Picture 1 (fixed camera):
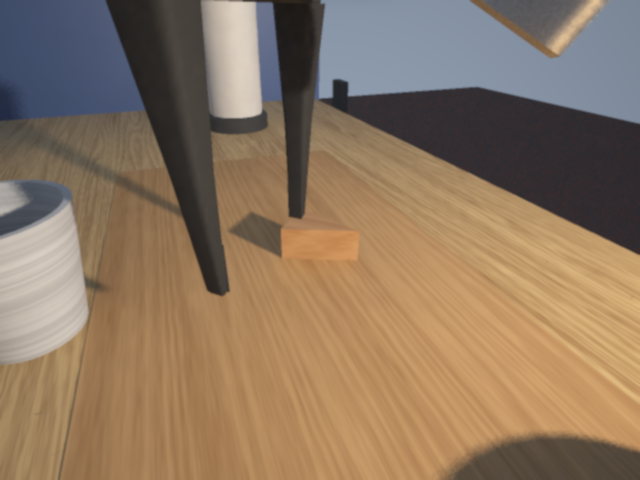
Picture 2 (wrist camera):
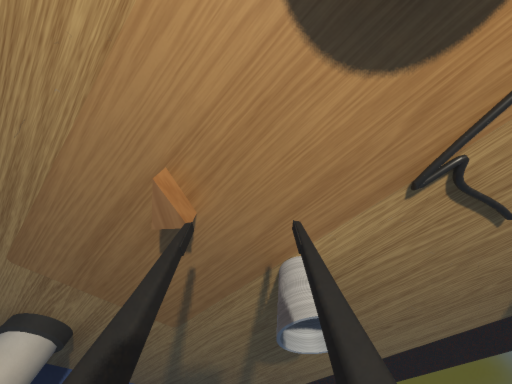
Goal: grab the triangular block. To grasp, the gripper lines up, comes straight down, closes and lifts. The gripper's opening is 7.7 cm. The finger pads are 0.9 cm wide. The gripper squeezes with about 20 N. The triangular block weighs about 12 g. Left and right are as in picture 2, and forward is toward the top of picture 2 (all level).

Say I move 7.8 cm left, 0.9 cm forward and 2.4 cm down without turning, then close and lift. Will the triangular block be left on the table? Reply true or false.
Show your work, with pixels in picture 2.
Open fingertips: [109, 200] and [198, 198]
Their height above the table: 1.7 cm
Way in: clear.
The fingers overlap it by 0.6 cm from their tips.
Width at the pads: 1.7 cm
Once gripped, the pads press on it about 20° from head-on.
Weight: about 12 g
Center of mass: [170, 206], 1.1 cm horizontally from the middle of where it's gripped
The pads can hold that.
Answer: false
